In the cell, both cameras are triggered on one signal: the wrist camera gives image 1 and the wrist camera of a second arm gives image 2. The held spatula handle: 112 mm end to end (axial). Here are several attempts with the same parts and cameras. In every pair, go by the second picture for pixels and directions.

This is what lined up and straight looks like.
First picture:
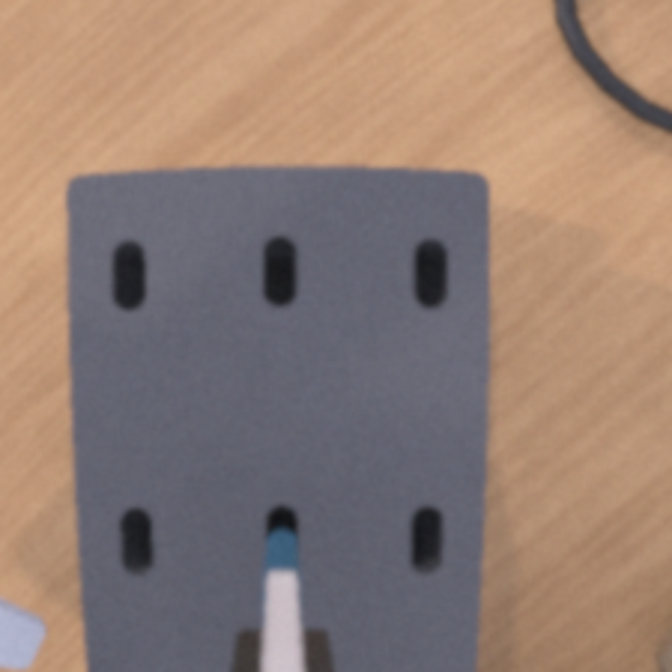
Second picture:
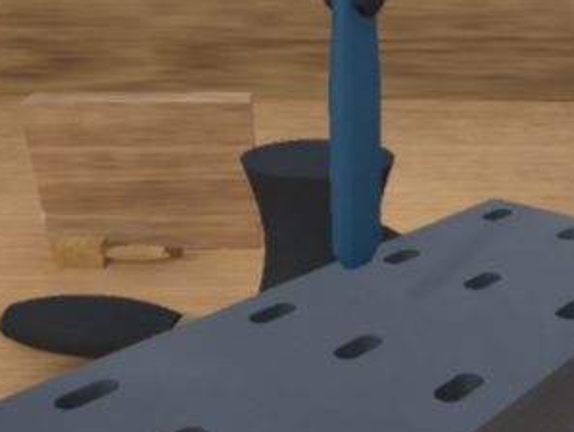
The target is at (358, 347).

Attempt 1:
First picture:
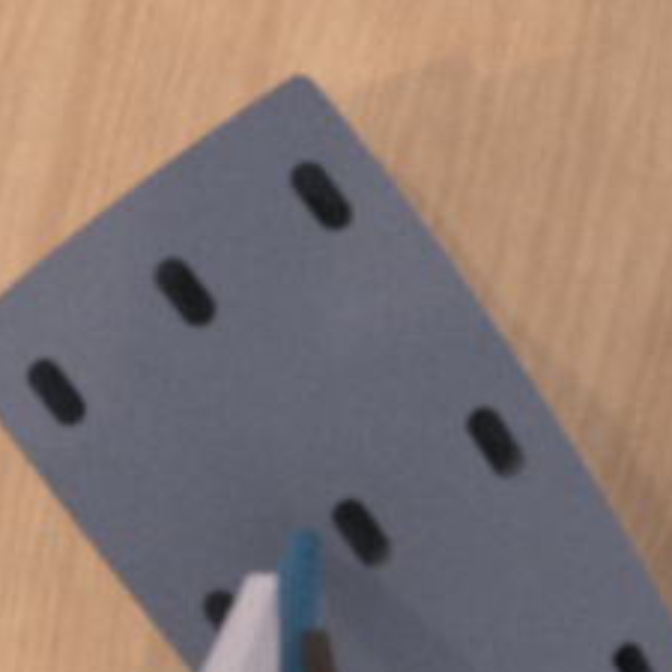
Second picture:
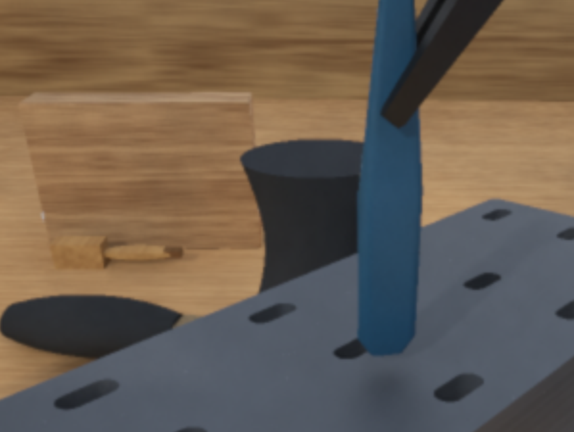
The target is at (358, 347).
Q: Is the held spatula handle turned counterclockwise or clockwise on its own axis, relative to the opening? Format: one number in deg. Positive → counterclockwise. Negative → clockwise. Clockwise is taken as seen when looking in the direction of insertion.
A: -36
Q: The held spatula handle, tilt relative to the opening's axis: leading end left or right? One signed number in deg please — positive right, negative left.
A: -1
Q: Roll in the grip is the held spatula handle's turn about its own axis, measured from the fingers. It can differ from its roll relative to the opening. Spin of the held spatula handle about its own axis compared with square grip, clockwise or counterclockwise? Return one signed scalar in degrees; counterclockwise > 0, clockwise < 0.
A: 0
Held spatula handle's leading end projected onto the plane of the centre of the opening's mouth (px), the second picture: (385, 364)
